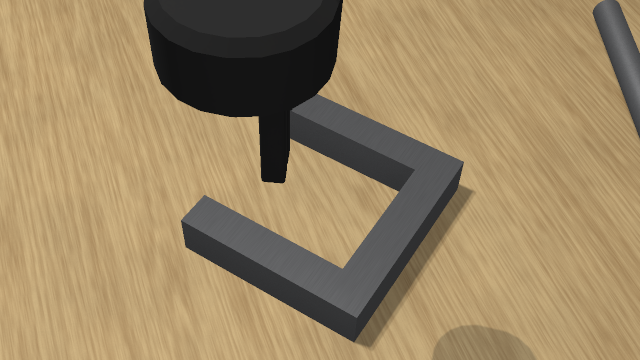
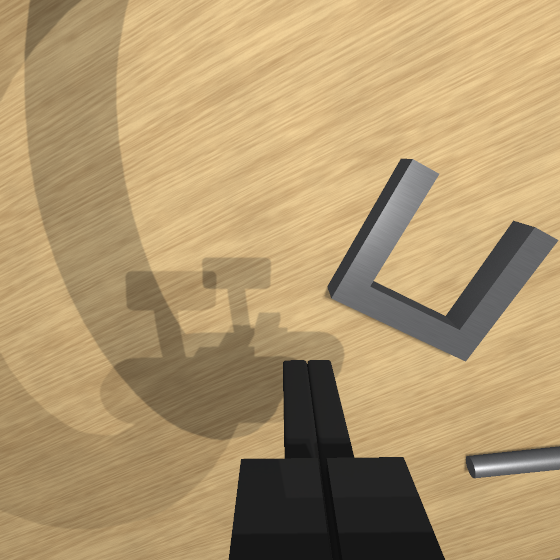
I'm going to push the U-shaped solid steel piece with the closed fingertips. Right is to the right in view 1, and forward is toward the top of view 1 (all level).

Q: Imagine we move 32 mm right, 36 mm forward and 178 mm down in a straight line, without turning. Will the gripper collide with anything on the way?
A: Yes
